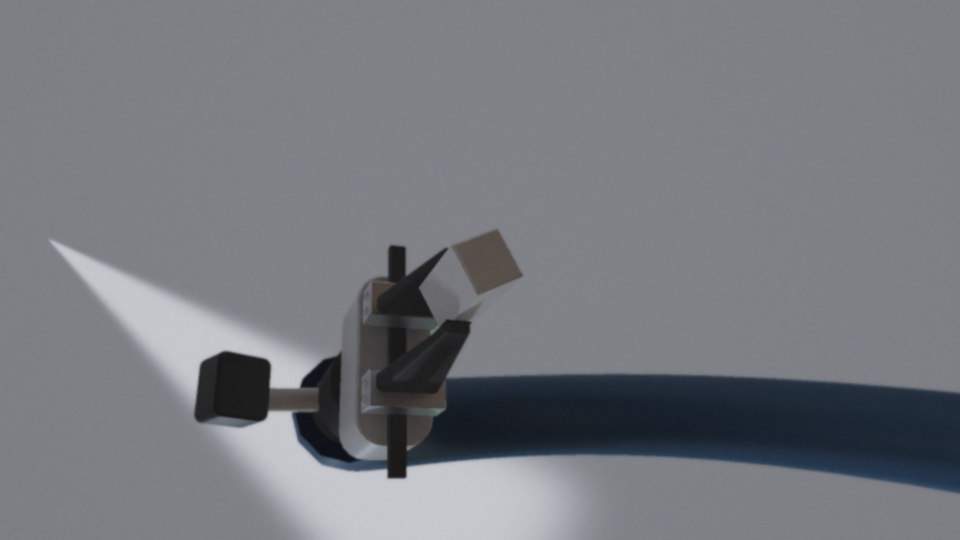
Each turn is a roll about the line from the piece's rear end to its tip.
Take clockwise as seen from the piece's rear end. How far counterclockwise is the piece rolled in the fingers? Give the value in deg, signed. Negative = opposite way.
-27

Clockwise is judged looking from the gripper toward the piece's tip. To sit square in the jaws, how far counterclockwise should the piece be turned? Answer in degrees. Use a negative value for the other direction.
+27

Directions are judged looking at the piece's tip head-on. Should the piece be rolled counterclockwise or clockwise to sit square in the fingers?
clockwise
